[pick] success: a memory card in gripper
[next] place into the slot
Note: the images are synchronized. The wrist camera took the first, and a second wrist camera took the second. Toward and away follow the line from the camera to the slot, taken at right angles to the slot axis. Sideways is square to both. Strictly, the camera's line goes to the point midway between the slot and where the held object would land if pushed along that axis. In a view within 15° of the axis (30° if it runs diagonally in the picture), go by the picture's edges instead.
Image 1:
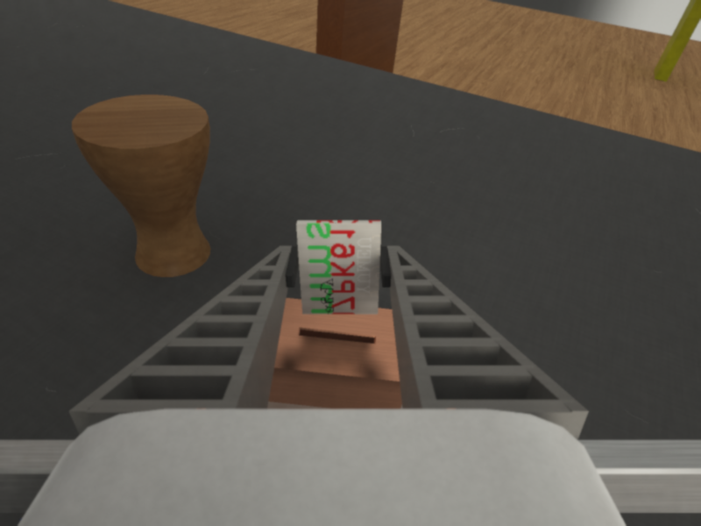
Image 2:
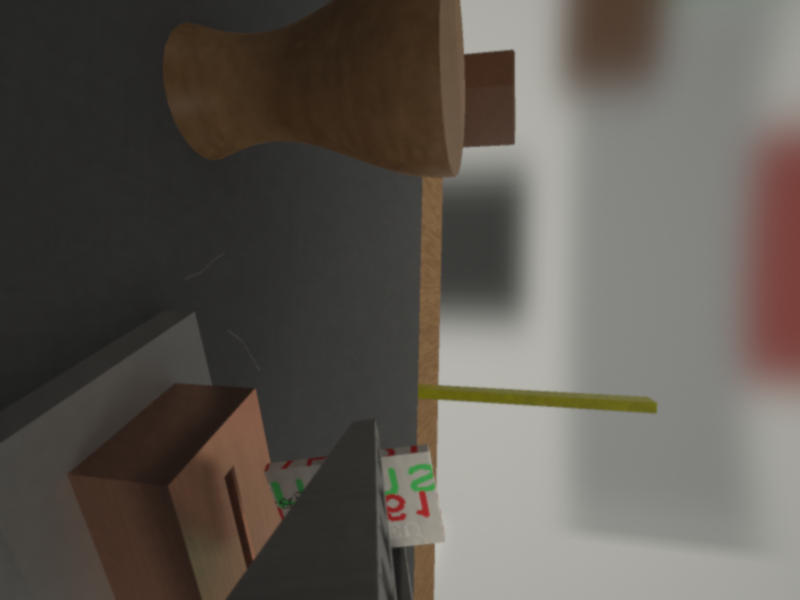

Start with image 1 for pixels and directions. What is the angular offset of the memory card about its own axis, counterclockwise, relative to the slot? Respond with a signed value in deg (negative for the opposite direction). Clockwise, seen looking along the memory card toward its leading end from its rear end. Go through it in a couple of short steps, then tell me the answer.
Across its leading end, its midline runs from (302, 312) to (377, 312)
Matched to the slot, that would run from (303, 311) to (377, 314)
So it's rolled about 4° counterclockwise
Answer: +4

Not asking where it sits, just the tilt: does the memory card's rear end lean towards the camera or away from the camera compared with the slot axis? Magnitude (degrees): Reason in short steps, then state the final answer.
Leading end at (340, 312)
30 mm back along its center line: (338, 228)
If it were straight, that would be at (347, 239)
The difference has a component of 12.4 px away from the camera
At about 2.17 px/mm, that's 12.4 / 2.17 = 5.7 mm
Its rear end leans asin(5.7 / 30) = 11° that way, so its leading end points towards the camera
Answer: Away, 11°

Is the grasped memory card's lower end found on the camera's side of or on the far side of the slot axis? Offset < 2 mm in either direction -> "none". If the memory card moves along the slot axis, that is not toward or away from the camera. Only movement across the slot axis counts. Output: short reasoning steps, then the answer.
Image 1: leading end at (340, 312), slot at (336, 335)
Image 2: leading end at (280, 512), slot at (241, 522)
Let g be the gap along the axis, d the offset away from image 1's camera, and s the offset to the right in image 1
s ≈ 0.3 mm
In image 1 it looks 7.2 mm out along the axis: 0.63 g + 0.77 d = 7.2
In image 2 it looks 7.3 mm out along the axis: 0.89 g + 0.3 d + 0.35 s = 7.3
Solving: g = 6.8 mm, d = 3.8 mm
Answer: Far side

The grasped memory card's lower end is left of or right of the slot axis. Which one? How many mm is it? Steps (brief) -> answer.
Leading end at (340, 312), slot at (336, 335)
Gap along the axis ≈ 6.8 mm
Pushed straight in, it lands at (338, 326)
Its miss has a component of 0.9 px right
Scale that way ≈ 3.06 px/mm
Offset = 0.9 / 3.06 = 0.3 mm
Answer: Right, 0.3 mm

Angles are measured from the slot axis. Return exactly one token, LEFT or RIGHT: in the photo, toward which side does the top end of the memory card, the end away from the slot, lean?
LEFT

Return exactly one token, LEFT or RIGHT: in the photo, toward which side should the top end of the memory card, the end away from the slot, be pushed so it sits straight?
RIGHT

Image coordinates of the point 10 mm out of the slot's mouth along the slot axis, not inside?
(339, 314)

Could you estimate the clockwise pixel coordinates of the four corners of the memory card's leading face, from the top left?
(303, 310), (377, 310), (377, 314), (302, 314)

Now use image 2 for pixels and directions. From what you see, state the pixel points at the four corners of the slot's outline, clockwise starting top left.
(232, 468), (254, 561), (248, 572), (225, 477)

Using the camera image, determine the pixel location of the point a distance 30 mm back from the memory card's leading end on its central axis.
(427, 496)

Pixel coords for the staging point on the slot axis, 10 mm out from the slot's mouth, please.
(287, 528)

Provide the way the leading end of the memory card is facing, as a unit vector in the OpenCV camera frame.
[-0.99, 0.14, 0.09]

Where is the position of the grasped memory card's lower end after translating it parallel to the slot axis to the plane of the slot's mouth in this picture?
(250, 508)

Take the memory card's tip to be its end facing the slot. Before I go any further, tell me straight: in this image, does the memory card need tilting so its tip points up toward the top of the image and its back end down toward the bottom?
Yes

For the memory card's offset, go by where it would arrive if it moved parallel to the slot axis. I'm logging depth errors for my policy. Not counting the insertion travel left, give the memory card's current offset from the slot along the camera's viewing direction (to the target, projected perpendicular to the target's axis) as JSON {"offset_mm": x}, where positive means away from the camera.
{"offset_mm": 2.7}

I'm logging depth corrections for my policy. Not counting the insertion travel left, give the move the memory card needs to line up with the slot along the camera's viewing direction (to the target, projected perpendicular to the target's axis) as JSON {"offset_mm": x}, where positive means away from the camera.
{"offset_mm": -2.7}
